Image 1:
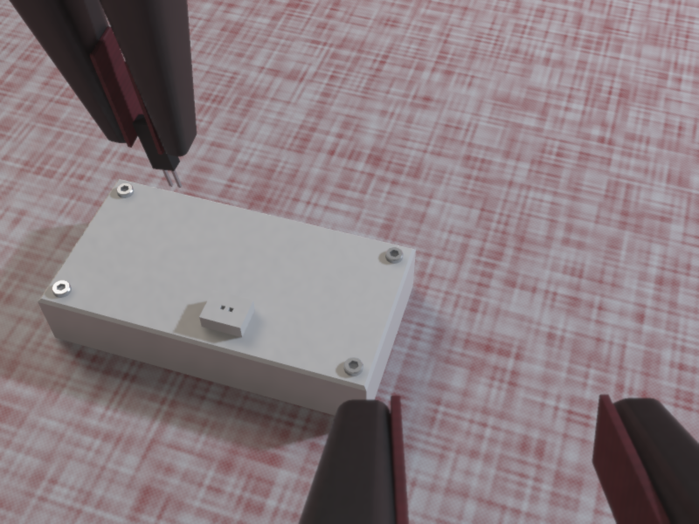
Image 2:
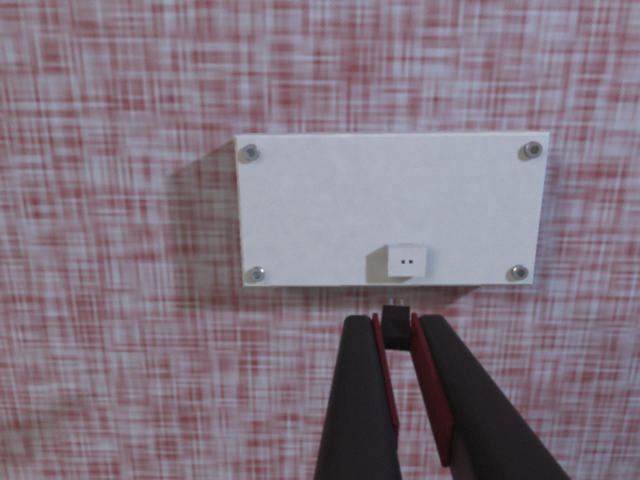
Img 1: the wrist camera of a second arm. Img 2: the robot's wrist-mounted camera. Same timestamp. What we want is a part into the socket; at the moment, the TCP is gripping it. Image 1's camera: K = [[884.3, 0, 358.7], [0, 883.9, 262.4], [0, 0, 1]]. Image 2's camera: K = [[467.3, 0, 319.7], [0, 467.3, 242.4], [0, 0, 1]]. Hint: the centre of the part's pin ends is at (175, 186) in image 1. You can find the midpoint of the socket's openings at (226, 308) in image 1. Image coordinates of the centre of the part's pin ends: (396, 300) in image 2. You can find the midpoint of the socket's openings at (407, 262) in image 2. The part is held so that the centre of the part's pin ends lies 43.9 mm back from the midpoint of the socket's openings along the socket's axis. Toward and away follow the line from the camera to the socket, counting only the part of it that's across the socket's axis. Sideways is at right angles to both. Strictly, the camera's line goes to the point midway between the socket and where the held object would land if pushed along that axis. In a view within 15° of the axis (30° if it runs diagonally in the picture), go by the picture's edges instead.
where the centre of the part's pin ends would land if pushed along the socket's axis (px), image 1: (200, 288)
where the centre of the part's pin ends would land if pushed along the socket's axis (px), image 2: (377, 250)
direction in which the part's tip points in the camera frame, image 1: [0.16, 0.65, 0.74]
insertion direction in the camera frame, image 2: [0.01, -0.27, 0.96]
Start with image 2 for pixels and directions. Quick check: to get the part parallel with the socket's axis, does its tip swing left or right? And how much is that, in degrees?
left, 9 deg
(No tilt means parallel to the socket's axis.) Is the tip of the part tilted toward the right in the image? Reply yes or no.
yes
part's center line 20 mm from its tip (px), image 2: (394, 337)
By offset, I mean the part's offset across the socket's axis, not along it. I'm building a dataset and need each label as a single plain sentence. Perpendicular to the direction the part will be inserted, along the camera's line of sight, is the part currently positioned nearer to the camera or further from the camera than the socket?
It is positioned nearer to the camera.
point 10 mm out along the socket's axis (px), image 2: (412, 271)
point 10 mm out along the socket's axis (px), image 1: (222, 287)
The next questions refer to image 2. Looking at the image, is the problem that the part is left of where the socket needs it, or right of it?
It's left of it.
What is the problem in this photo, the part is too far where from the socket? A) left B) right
A
